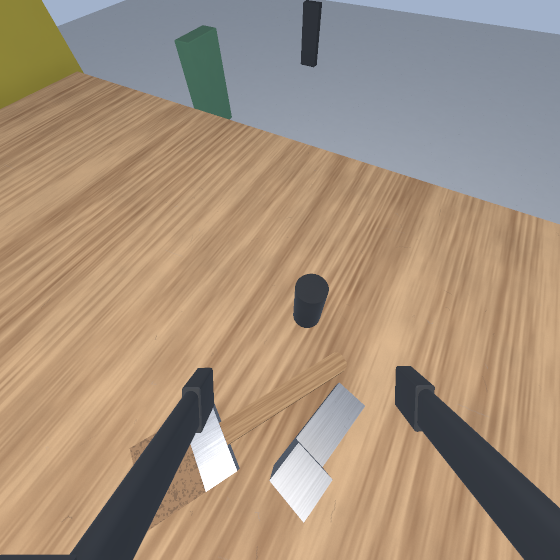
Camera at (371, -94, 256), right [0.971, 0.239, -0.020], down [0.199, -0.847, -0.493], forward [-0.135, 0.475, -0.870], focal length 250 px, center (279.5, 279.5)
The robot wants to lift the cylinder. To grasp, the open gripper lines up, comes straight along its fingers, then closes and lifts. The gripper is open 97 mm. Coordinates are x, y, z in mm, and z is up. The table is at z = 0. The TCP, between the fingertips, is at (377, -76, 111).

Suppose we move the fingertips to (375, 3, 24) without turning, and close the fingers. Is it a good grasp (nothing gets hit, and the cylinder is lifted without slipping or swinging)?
Yes.

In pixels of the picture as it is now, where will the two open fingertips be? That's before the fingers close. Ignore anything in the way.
(262, 314) and (361, 312)

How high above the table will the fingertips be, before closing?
24 mm

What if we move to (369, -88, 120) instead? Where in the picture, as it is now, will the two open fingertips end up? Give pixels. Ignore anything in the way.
(185, 408) and (384, 406)

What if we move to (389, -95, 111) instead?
(221, 433) and (418, 432)
